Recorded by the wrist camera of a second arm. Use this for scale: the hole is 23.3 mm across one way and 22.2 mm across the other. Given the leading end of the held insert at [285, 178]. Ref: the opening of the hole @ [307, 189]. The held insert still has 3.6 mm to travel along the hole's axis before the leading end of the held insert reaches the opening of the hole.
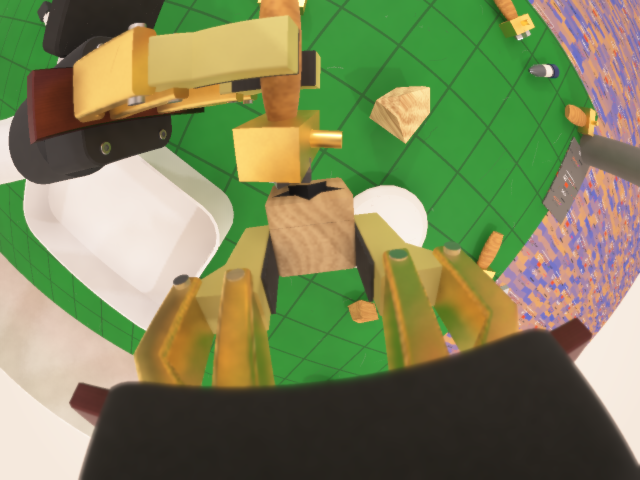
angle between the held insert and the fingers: 91°
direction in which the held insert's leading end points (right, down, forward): [-0.02, 0.80, 0.59]

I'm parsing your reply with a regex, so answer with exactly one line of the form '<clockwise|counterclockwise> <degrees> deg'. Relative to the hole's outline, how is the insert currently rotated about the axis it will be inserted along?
clockwise 13 deg

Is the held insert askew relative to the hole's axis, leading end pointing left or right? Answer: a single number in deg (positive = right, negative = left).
-4

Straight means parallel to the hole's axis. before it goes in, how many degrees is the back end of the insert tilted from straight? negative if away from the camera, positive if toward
+11°
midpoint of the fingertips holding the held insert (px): [308, 60]

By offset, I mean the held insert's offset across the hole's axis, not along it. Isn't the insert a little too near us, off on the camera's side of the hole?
No

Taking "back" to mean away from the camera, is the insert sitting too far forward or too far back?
too far back
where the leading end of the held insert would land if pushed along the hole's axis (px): [287, 188]
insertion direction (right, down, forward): [0.09, 0.89, 0.44]
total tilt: 11°
